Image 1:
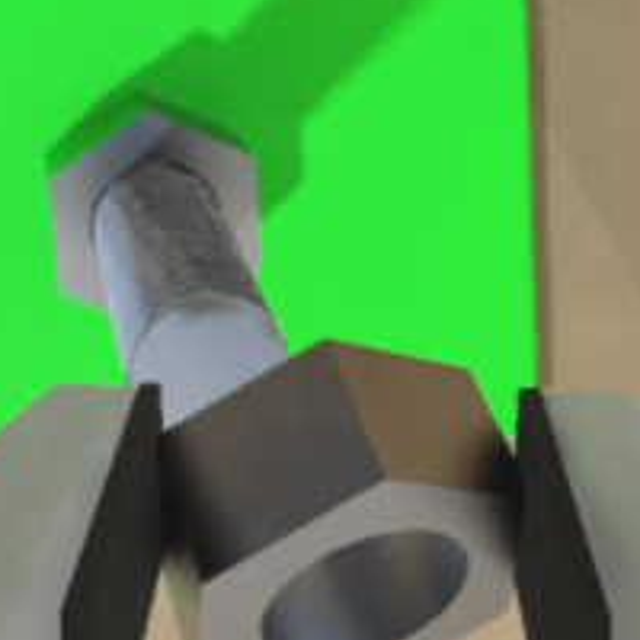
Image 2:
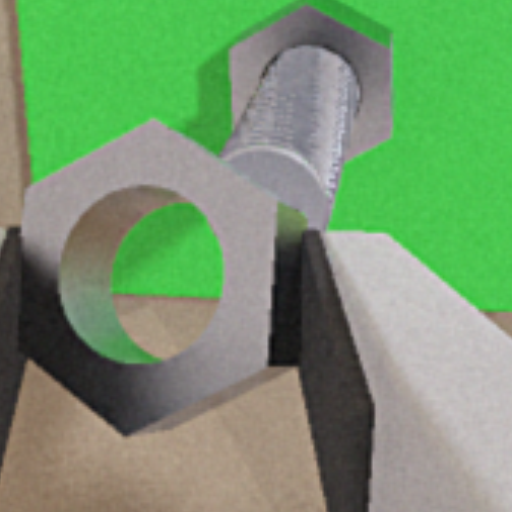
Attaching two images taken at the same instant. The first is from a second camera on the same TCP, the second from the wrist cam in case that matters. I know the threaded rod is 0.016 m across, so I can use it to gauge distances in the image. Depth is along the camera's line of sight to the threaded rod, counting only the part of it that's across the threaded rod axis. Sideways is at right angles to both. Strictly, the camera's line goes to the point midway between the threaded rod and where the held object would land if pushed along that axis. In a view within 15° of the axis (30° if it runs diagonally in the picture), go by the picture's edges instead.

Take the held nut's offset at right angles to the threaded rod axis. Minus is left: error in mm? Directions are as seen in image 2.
-5 mm
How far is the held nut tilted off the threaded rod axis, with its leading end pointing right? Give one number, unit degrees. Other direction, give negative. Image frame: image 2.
17
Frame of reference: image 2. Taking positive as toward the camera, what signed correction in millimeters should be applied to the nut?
+3 mm
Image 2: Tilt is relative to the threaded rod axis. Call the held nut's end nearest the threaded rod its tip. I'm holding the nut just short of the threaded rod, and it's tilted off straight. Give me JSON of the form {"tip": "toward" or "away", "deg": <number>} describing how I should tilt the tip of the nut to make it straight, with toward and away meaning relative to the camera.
{"tip": "toward", "deg": 23}
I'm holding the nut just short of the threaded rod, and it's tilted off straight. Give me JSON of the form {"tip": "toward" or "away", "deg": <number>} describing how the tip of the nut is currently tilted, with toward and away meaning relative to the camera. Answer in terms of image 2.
{"tip": "away", "deg": 23}
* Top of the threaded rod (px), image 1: (209, 373)
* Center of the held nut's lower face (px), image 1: (310, 456)
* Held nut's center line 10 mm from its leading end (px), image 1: (350, 559)
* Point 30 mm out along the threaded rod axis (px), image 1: (263, 523)
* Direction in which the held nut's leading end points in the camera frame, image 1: [-0.32, -0.63, 0.71]
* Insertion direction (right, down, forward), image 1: [-0.22, -0.21, 0.95]
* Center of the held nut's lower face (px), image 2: (184, 281)
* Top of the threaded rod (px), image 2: (265, 206)
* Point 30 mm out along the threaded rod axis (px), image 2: (220, 321)
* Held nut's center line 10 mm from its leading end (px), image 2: (152, 275)
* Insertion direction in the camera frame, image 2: [0.22, -0.22, 0.95]
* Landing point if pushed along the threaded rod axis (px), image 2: (220, 207)
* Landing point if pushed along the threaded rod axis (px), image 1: (267, 362)
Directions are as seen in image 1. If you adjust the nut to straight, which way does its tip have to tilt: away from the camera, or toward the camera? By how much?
Away from the camera, 29 degrees
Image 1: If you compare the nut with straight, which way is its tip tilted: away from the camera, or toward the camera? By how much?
Toward the camera, 29 degrees
